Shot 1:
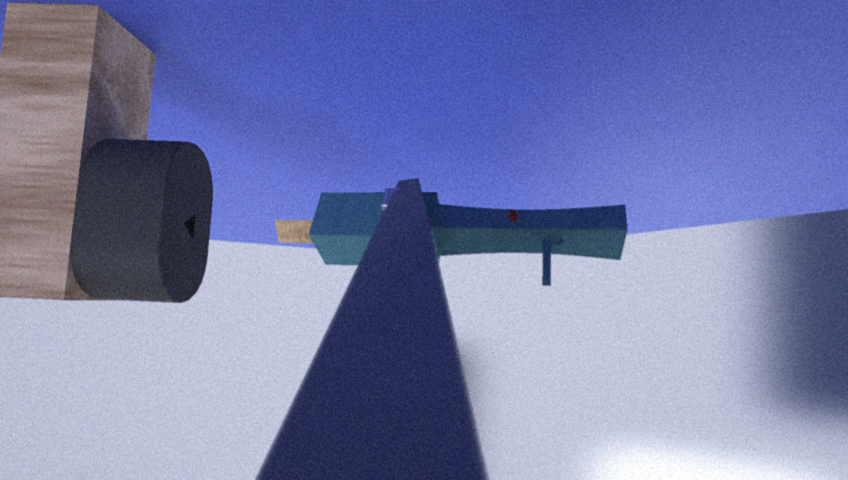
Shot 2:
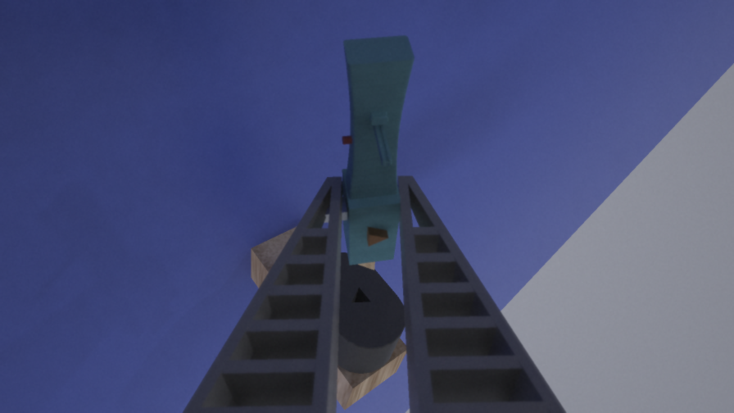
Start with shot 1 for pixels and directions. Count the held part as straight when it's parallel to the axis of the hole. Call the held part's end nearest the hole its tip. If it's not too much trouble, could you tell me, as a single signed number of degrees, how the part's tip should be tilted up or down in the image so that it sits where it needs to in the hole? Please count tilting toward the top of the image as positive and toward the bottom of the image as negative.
+2°
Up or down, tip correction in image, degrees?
Up 2°
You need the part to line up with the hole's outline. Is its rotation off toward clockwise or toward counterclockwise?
It's off toward clockwise.
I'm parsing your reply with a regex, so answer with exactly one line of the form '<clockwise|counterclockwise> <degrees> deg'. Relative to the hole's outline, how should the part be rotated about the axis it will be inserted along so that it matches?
counterclockwise 28 deg
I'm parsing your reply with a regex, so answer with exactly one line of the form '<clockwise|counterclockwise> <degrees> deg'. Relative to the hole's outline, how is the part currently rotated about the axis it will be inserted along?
clockwise 28 deg
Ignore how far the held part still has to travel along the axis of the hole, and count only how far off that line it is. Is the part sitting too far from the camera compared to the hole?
No
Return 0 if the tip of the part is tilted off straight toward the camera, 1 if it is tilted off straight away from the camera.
1
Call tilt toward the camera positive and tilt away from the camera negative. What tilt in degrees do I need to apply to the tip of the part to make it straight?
+10°
